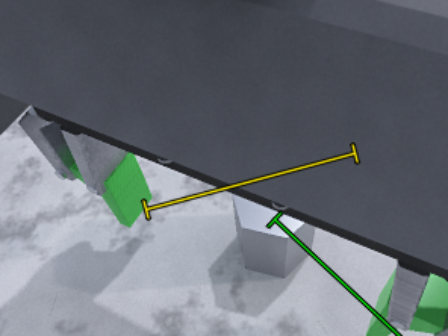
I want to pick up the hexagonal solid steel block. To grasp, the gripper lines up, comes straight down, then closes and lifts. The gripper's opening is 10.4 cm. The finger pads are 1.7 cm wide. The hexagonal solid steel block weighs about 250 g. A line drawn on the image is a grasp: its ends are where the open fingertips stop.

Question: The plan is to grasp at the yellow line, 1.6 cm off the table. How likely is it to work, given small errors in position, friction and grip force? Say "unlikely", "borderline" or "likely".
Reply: unlikely
